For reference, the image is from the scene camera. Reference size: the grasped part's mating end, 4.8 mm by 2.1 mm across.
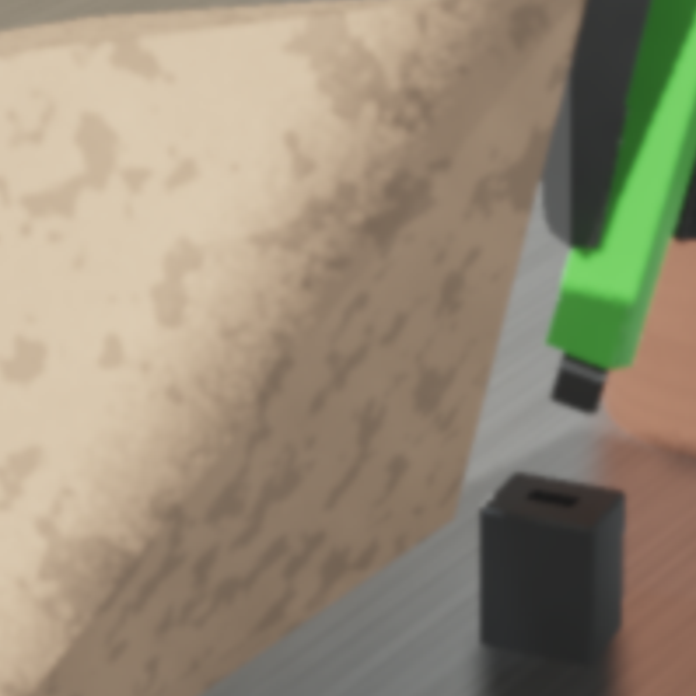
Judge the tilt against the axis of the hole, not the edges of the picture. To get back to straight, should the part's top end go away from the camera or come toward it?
Toward
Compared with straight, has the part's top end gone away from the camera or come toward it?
Away
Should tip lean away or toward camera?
away
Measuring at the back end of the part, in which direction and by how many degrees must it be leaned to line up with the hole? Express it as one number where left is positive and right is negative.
+15°
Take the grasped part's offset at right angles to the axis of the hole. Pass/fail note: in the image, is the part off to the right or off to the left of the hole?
Off to the right
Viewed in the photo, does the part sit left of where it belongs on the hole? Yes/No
No
